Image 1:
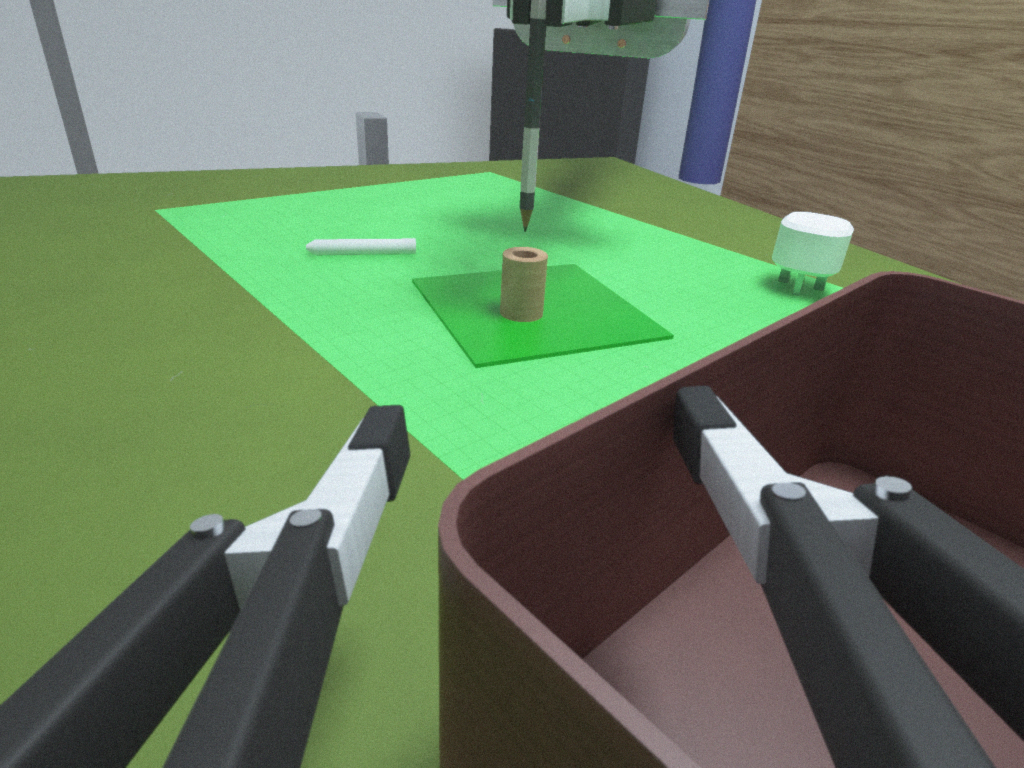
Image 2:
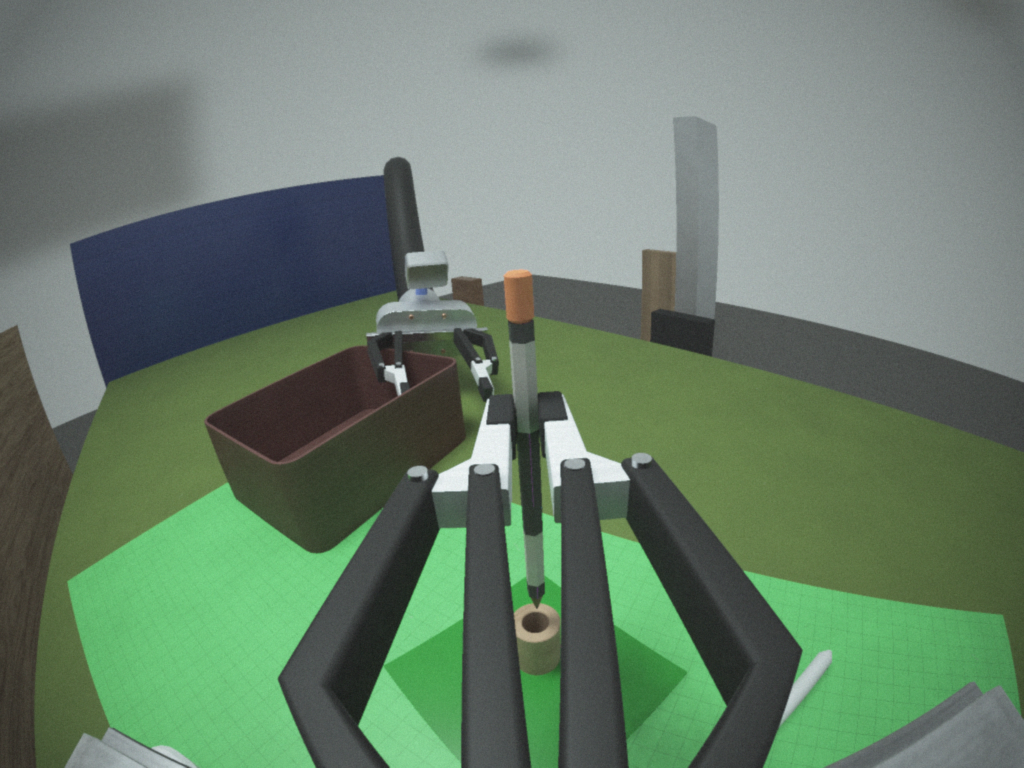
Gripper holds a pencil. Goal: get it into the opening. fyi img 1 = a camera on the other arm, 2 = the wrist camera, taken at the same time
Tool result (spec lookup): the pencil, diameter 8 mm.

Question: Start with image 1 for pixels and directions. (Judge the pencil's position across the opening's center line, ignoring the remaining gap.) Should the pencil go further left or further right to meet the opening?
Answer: right

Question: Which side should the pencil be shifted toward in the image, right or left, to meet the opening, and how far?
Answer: Right, 0.9 mm

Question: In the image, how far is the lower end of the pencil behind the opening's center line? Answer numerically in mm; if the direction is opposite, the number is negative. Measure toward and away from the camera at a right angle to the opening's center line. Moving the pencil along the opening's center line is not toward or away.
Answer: +0.6

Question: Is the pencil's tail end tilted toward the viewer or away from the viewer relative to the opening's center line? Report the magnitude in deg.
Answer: 0°

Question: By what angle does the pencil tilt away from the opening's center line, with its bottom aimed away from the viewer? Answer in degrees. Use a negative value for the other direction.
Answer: 0

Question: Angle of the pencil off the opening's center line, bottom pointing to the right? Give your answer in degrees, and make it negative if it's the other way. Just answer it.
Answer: 0
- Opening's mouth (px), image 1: (525, 253)
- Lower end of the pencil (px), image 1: (525, 231)
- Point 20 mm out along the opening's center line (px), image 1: (527, 215)
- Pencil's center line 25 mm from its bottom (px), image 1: (528, 181)
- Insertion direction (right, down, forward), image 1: [-0.06, 0.87, 0.50]
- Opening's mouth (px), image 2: (535, 621)
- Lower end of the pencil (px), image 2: (536, 608)
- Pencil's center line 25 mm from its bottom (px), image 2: (535, 572)
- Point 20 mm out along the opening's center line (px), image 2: (533, 596)
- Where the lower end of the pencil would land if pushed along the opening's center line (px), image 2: (537, 622)
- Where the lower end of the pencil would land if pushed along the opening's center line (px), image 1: (523, 253)
